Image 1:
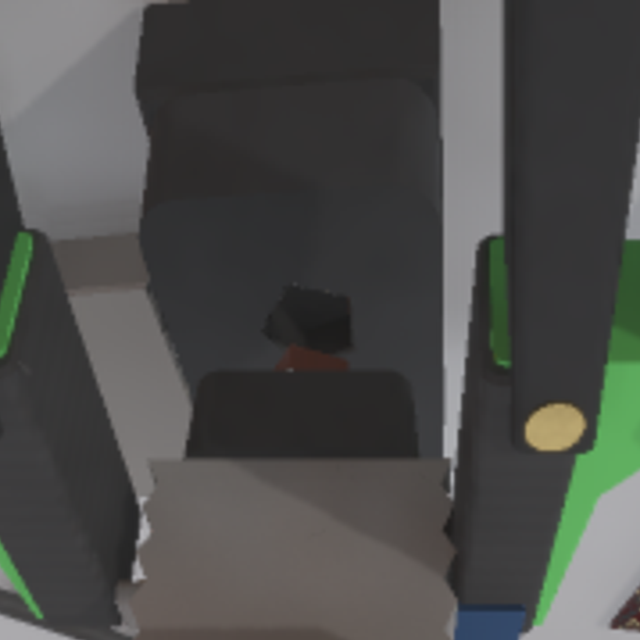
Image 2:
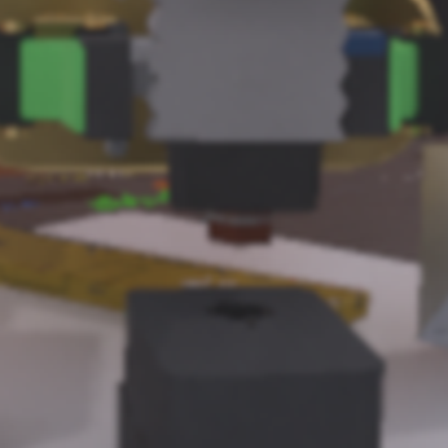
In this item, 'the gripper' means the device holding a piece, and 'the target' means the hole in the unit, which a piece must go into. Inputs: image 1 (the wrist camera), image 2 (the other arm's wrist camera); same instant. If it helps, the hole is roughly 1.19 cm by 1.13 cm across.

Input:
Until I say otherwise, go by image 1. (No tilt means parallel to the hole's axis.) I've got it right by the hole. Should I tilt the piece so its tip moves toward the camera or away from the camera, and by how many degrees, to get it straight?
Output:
Tip toward the camera, 3°

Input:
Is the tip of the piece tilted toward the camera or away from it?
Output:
away

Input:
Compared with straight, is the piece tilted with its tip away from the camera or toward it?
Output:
It's tilted with its tip away from the camera.

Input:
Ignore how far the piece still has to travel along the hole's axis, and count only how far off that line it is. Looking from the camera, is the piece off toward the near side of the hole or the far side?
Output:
Near side

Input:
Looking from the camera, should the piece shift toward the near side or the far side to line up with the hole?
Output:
Far side
